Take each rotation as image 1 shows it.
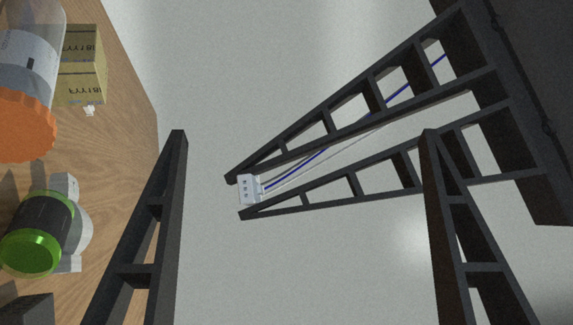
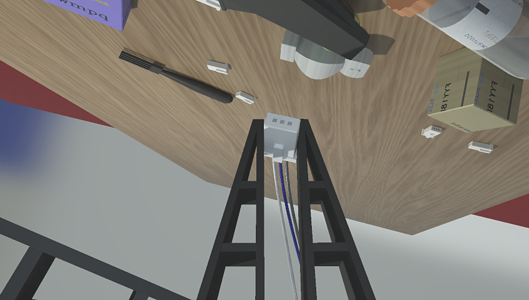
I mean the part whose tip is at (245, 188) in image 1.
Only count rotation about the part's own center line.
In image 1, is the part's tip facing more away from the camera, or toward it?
toward
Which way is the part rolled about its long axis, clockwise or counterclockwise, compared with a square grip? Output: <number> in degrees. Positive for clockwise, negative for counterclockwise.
14
